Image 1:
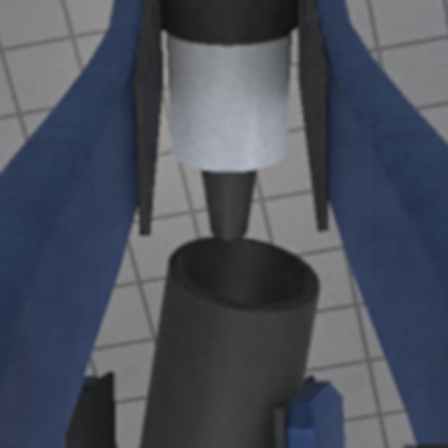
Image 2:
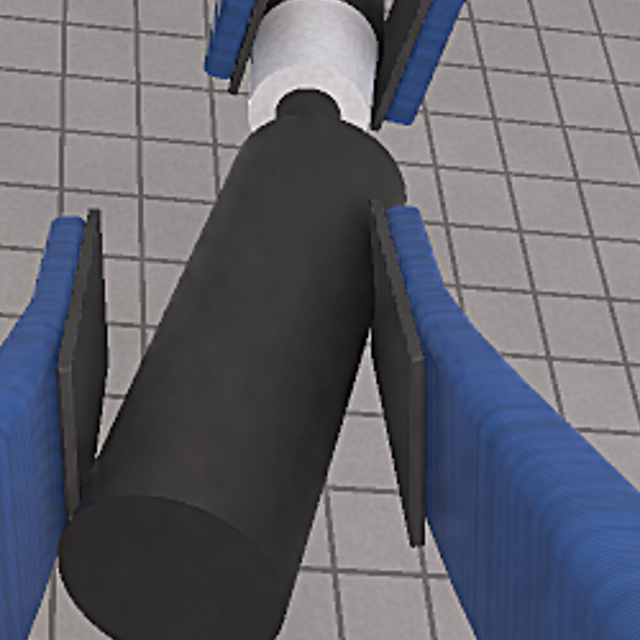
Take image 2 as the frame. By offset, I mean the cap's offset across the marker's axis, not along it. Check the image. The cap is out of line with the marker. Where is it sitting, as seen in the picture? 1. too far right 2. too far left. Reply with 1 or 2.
1

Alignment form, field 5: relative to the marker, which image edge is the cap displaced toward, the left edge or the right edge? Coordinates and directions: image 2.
Right edge

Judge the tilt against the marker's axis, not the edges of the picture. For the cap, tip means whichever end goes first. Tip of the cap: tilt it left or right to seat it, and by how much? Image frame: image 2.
Left by 9°

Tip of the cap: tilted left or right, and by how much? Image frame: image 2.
Right by 9°
